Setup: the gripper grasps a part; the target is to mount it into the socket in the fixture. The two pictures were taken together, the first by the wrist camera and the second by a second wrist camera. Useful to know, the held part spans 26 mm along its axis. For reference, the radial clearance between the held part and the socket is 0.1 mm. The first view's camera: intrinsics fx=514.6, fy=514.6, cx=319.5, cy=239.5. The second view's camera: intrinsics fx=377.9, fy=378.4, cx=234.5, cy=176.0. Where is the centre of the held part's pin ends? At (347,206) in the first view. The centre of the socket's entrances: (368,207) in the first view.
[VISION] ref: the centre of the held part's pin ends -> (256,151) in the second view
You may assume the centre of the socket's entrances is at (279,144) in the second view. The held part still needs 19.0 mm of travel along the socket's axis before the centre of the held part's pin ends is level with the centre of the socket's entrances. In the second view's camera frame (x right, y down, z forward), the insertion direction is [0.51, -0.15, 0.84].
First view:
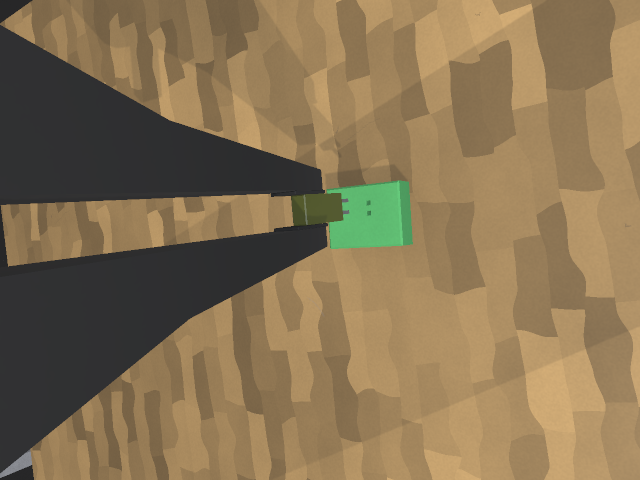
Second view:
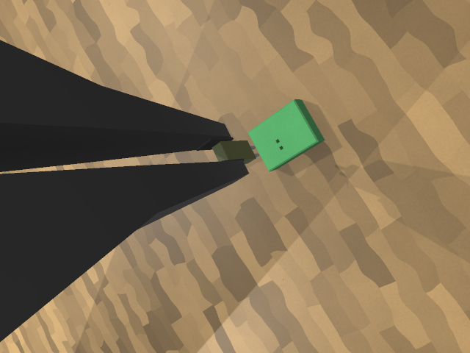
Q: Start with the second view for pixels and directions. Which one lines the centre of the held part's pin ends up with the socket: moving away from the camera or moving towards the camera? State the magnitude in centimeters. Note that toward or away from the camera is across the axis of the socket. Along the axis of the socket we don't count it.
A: 0.2 cm towards
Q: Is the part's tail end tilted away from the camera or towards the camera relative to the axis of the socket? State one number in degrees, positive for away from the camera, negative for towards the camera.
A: 0
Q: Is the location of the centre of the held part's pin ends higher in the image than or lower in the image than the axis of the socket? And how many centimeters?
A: 0.1 cm lower
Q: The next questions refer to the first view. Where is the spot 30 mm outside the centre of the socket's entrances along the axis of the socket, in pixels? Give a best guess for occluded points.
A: (321,206)
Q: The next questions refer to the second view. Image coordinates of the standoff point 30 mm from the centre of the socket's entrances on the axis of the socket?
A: (247,150)
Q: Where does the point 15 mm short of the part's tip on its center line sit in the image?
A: (236,152)
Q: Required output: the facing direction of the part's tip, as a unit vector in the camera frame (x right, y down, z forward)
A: [0.53, -0.10, 0.84]
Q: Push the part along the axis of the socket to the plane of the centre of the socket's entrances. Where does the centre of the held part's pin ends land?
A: (275,147)
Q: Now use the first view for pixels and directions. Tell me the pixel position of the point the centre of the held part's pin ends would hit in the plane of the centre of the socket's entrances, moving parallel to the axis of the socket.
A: (374,206)
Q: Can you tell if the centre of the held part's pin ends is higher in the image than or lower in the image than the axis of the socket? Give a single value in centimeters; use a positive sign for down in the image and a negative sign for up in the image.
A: 0.0
